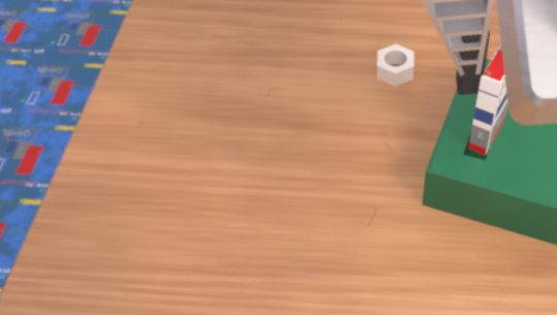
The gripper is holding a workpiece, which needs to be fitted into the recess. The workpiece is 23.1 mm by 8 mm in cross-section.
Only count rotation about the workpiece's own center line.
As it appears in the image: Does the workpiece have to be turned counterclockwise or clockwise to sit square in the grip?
counterclockwise
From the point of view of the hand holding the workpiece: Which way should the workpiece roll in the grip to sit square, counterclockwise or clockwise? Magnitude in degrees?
counterclockwise, 31°
